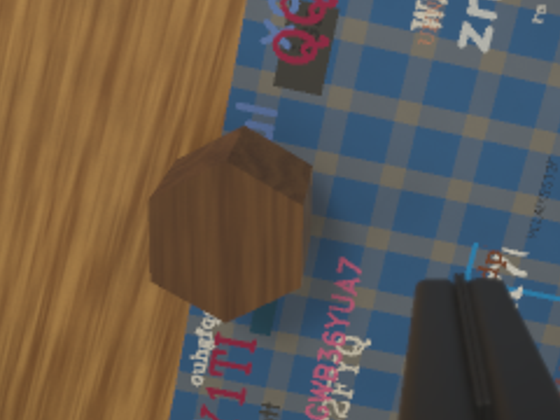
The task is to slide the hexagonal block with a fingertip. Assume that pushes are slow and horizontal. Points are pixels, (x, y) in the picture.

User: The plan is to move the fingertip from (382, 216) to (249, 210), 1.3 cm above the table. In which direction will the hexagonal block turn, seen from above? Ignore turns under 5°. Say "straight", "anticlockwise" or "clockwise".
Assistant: straight

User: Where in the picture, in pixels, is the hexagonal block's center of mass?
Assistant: (235, 220)

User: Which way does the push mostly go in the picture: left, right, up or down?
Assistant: left
